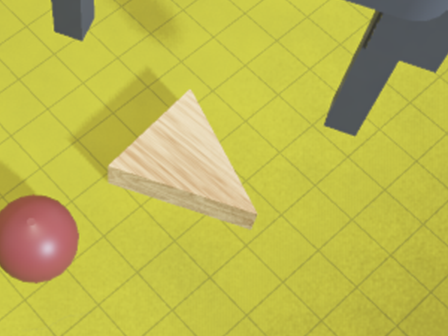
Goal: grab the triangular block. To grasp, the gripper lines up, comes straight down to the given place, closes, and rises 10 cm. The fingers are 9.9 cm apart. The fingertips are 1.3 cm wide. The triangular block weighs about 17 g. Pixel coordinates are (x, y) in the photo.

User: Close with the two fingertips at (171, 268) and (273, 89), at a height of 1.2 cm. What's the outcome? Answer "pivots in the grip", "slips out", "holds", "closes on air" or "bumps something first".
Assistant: holds
